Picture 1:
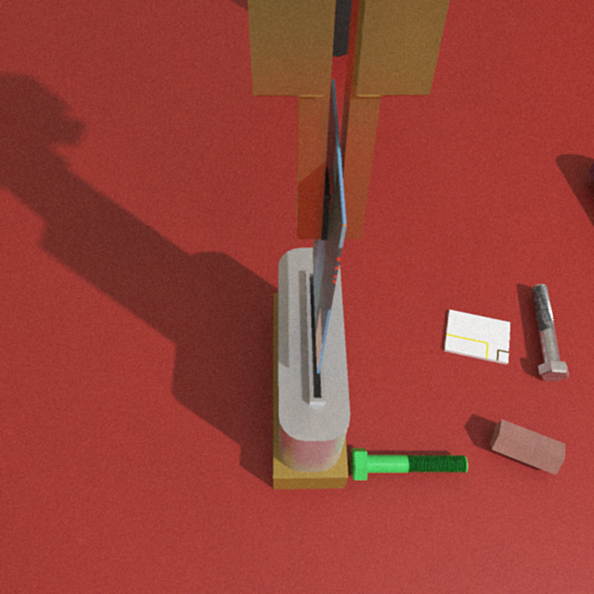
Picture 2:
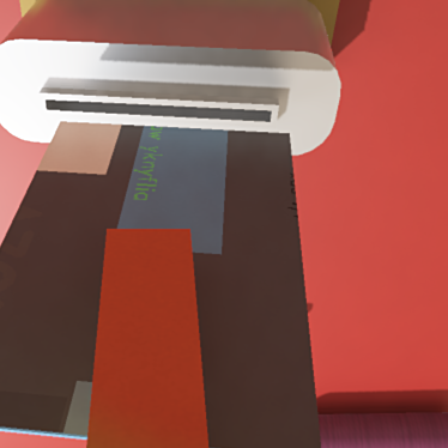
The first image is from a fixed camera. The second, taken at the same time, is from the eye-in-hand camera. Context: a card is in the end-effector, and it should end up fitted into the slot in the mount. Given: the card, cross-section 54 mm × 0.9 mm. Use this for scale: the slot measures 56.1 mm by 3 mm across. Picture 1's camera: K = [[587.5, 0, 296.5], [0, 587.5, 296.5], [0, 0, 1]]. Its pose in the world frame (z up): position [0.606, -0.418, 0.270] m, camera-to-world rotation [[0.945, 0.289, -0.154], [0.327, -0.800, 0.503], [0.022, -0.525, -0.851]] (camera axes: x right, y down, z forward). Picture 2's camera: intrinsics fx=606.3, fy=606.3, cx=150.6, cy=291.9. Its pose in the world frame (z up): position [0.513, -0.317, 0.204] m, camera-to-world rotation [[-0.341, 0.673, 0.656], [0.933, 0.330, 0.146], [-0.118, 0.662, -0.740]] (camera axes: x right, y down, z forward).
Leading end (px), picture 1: (315, 309)
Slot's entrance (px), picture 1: (315, 331)
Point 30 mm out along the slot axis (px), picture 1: (319, 291)
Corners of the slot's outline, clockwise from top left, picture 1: (309, 273), (316, 273), (321, 397), (313, 397)
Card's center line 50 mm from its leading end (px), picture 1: (326, 229)
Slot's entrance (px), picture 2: (156, 110)
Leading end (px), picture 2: (173, 128)
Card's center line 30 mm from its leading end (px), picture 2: (159, 200)
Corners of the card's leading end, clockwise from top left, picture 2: (66, 120), (283, 132), (283, 136), (66, 124)
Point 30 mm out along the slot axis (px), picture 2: (140, 173)
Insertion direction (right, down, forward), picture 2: [0.12, -0.66, 0.74]
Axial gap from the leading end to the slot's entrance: 8.9 mm
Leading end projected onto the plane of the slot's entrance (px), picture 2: (176, 111)
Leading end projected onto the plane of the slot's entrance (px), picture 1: (314, 320)
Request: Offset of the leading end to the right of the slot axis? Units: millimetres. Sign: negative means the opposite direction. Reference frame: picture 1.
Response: -0.6
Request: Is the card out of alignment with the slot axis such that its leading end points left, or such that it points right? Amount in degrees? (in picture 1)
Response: Left, 1°
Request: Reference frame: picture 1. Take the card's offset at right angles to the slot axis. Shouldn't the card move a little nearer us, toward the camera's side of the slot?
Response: Yes
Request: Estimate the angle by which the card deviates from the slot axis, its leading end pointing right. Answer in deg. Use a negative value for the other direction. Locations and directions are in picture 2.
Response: 0
